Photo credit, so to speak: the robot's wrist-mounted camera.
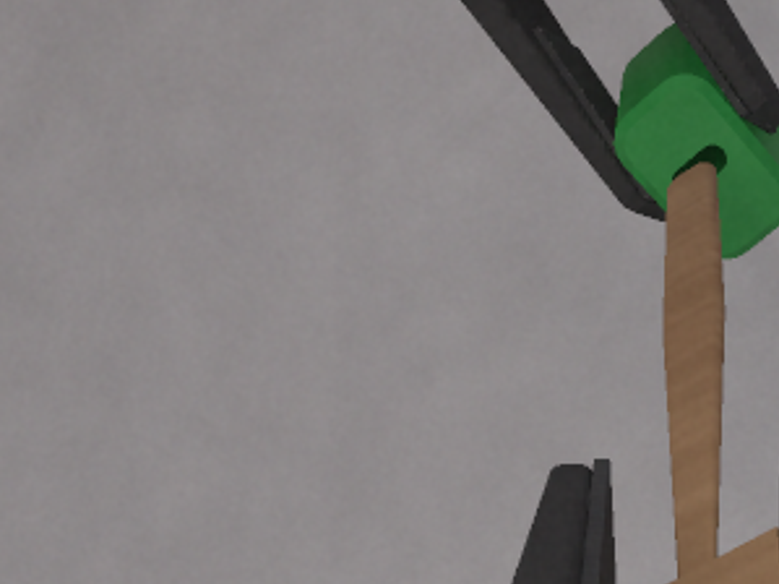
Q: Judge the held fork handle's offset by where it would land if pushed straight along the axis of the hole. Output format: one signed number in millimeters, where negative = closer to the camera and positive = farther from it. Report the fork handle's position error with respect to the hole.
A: -3.2
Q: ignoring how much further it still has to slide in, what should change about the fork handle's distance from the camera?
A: make it farther
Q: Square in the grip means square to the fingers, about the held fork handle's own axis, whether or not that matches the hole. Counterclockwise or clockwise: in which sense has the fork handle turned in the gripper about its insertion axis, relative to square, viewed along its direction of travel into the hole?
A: Counterclockwise
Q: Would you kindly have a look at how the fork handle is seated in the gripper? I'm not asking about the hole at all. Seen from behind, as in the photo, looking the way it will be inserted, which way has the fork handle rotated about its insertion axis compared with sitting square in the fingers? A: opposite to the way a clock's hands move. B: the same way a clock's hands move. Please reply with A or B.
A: A
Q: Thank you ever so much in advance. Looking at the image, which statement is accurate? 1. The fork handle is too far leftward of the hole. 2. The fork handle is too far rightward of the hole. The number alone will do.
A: 1
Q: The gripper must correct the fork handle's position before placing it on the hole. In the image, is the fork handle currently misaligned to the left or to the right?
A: To the left
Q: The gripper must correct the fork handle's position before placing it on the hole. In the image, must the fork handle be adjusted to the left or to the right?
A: To the right
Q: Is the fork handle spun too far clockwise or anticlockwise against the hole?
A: clockwise
